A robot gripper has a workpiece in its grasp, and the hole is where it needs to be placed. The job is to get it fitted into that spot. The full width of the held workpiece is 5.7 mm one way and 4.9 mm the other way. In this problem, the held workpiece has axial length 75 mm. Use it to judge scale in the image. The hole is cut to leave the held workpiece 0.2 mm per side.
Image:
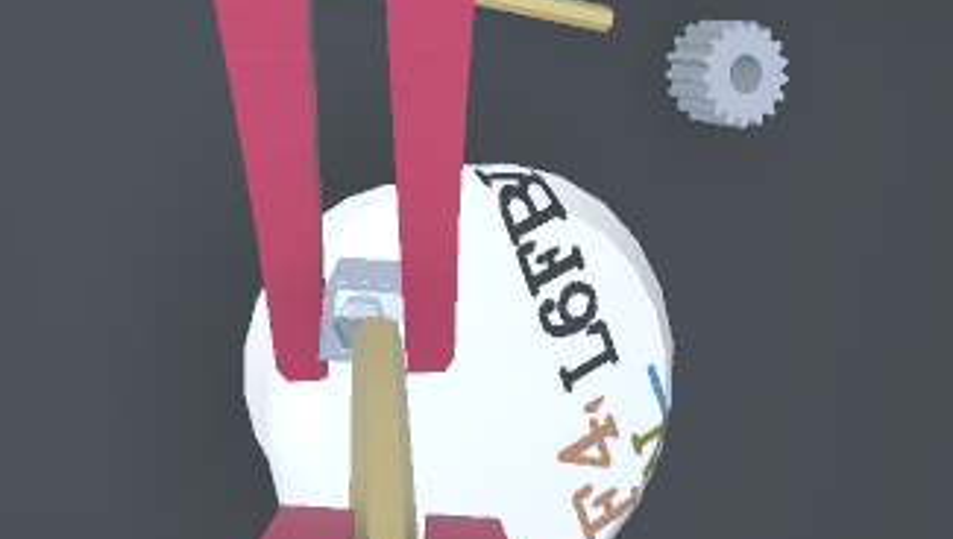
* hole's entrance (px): [359, 327]
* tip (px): [377, 337]
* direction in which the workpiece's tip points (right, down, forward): [-0.08, -0.08, 0.99]
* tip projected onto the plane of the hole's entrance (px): [378, 333]
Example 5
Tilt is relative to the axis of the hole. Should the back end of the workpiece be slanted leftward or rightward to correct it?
It should be slanted leftward.
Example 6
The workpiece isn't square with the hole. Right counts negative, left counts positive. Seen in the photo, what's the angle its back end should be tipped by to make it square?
2°
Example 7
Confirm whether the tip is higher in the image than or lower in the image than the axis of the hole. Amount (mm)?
lower, 1 mm
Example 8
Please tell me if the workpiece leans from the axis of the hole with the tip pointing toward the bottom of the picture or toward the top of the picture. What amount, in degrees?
up, 11°
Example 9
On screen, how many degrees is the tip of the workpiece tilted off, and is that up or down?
11°, up
